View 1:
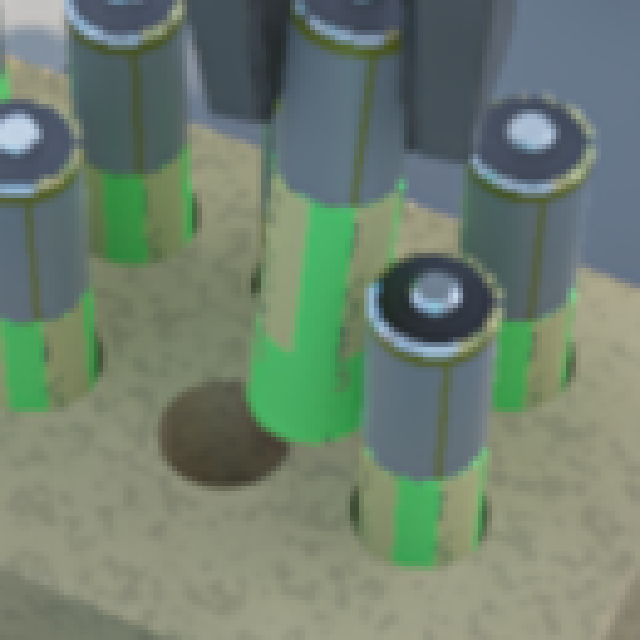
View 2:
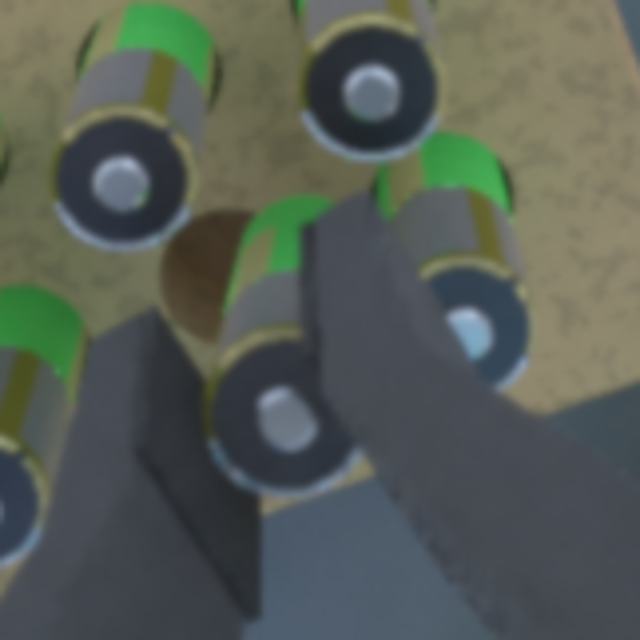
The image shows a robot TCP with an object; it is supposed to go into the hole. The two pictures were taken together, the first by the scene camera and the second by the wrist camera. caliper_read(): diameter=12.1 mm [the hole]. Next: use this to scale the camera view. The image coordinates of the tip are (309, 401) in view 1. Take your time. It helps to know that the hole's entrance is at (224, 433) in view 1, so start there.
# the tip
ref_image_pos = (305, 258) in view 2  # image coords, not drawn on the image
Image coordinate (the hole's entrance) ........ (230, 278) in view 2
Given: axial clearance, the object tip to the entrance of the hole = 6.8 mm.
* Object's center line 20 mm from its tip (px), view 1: (331, 228)
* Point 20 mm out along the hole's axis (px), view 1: (222, 285)
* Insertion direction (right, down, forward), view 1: [0.02, 0.57, 0.82]
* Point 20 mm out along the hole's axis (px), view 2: (221, 372)
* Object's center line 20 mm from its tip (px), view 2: (297, 319)
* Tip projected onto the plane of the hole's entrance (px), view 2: (305, 230)
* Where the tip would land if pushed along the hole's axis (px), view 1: (308, 449)
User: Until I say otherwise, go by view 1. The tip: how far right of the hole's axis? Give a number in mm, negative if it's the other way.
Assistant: 7
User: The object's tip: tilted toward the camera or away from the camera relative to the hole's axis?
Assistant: Toward
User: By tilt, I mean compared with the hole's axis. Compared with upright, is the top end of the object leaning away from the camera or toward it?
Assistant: away
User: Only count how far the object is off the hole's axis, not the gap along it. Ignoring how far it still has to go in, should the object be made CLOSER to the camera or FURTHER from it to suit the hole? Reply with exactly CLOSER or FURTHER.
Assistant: FURTHER
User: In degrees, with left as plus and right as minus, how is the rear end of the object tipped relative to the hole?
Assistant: -4.4°
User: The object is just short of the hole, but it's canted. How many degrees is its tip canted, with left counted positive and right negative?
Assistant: +4.4°
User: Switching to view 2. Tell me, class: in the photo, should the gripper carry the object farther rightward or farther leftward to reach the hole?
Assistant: It should carry it farther leftward.
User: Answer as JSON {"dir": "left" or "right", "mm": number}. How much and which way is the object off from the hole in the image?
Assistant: {"dir": "right", "mm": 6}
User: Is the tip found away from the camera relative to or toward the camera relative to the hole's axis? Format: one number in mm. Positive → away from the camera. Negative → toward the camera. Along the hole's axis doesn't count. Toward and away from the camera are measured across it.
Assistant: -4
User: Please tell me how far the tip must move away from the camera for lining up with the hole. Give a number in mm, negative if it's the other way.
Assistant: 4
